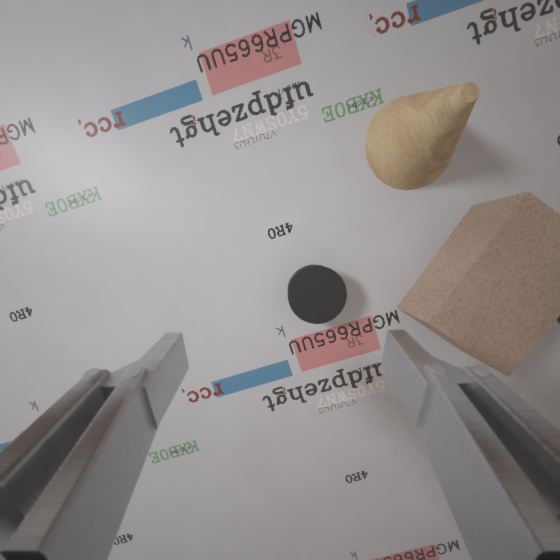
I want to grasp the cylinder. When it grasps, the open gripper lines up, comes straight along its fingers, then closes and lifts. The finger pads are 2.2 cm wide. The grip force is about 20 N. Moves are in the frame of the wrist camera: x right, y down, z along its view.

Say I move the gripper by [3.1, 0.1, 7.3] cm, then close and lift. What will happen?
The fingers miss it, and close on air.
